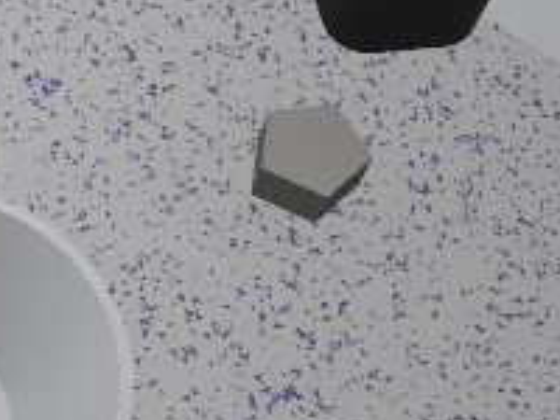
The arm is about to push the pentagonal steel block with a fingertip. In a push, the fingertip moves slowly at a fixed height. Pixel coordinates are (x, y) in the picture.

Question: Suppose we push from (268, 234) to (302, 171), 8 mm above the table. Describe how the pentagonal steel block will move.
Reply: It slides along with almost no turn.
